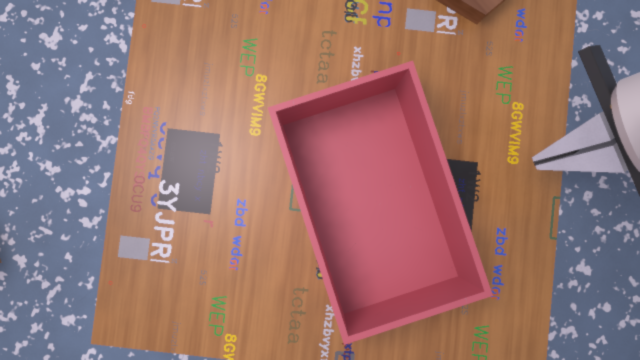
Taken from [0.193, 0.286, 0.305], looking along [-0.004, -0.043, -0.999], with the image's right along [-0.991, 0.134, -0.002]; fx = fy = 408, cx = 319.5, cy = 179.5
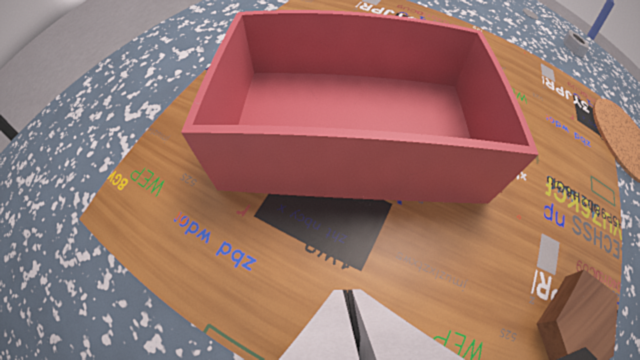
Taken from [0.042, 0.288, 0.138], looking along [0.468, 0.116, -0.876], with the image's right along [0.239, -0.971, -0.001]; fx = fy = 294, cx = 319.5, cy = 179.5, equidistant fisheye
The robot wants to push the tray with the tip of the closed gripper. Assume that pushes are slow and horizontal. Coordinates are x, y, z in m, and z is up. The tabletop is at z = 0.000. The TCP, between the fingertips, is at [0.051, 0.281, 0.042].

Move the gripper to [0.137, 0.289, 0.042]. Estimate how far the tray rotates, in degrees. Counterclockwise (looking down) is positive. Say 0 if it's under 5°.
0
